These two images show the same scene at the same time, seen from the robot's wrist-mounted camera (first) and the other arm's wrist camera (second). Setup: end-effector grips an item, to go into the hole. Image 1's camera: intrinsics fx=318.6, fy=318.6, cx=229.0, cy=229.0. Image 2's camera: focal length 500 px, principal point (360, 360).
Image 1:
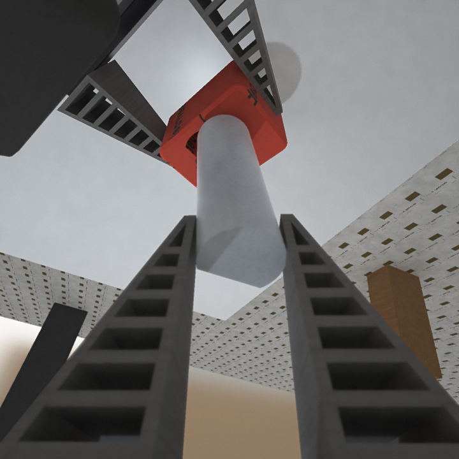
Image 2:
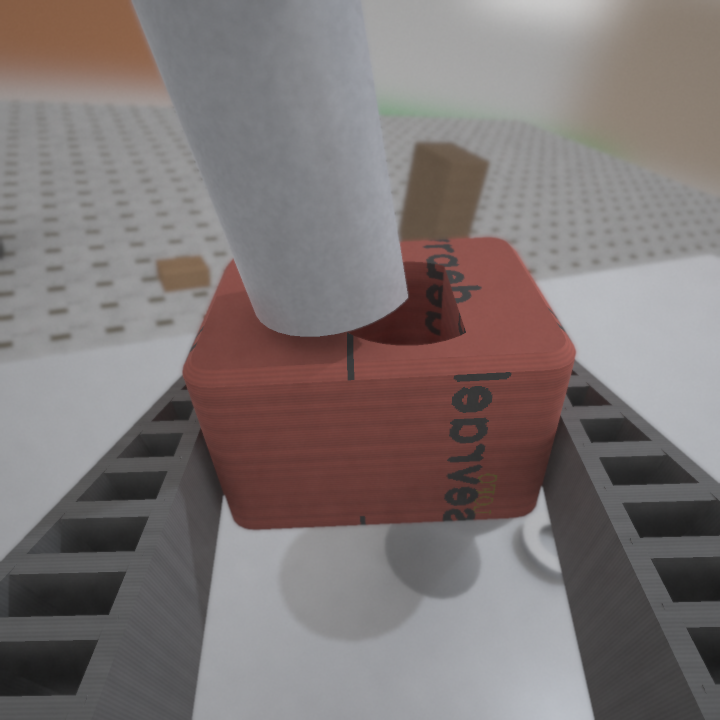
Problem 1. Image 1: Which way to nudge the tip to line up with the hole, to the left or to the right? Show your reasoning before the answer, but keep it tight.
Tip at (223, 141), hole at (210, 152)
Gap along the axis ≈ 4.2 mm
Pushed straight in, it lands at (224, 136)
Its miss has a component of 12.1 px to the right
Scale that way ≈ 2.17 px/mm
Offset = 12.1 / 2.17 = 5.6 mm
Final answer: Left

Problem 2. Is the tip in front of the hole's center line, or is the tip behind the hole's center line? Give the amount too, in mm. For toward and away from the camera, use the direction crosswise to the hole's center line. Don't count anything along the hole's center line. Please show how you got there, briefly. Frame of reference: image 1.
Image 1: tip at (223, 141), hole at (210, 152)
Image 2: tip at (334, 284), hole at (406, 298)
Let g be the gap along the axis, d the offset away from image 1's camera, and s the offset to the right in image 1
s ≈ 5.6 mm
In image 1 it looks -5.5 mm out along the axis: 0.54 g + 0.84 d - 0.03 s = -5.5
In image 2 it looks 2.0 mm out along the axis: 0.86 g + 0.39 d + 0.33 s = 2.0
Solving: g = 4.3 mm, d = -9.1 mm
Final answer: In front, 9.1 mm

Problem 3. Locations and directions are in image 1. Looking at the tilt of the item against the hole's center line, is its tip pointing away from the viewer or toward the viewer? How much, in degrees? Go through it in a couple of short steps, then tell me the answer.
Tip at (223, 141)
50 mm back along its center line: (233, 205)
If it were straight, that would be at (220, 219)
The difference has a component of 14.1 px toward the viewer
At about 2.25 px/mm, that's 14.1 / 2.25 = 6.3 mm
Its back end leans asin(6.3 / 50) = 7° that way, so its tip points away from the viewer
Final answer: Away, 7°

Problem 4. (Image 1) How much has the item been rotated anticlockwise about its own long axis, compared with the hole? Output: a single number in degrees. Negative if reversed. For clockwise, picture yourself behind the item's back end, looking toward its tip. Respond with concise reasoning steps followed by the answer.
Across its tip, its midline runs from (199, 129) to (246, 151)
Matched to the hole, that would run from (205, 121) to (240, 158)
So it's rolled about 22° anticlockwise
Final answer: 22

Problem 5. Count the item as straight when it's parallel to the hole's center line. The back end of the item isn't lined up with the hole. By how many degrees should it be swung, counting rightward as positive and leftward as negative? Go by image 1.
-4°
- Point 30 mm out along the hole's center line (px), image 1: (207, 193)
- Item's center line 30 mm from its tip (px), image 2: (269, 37)
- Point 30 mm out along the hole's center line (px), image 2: (407, 67)
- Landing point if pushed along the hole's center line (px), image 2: (337, 310)

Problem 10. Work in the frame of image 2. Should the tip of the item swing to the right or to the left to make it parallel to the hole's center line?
Left

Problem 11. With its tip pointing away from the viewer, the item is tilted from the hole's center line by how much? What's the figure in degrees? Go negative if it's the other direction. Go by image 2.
2

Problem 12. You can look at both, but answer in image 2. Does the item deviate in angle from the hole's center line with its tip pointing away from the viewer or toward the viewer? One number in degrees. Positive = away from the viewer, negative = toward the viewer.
2

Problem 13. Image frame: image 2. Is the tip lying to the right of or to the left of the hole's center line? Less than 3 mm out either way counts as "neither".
Left
